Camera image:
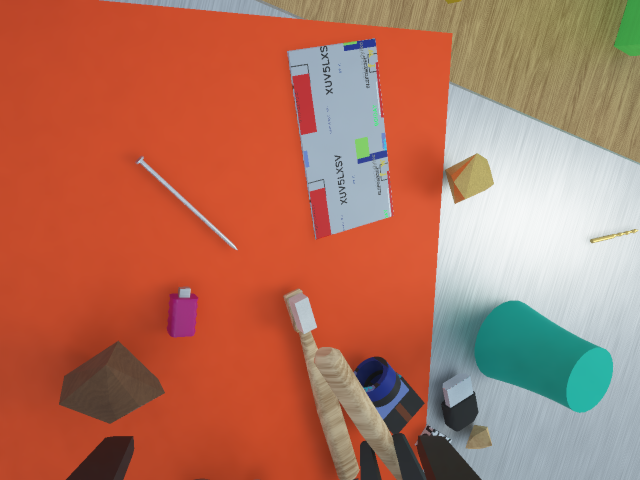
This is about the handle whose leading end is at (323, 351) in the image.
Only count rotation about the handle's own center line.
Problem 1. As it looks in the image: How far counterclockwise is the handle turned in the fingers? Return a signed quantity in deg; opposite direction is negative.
-19

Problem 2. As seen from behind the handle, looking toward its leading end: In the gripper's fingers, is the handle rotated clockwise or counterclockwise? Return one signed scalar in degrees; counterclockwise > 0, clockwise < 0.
19

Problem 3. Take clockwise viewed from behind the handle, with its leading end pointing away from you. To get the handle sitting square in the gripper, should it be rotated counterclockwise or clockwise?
Clockwise
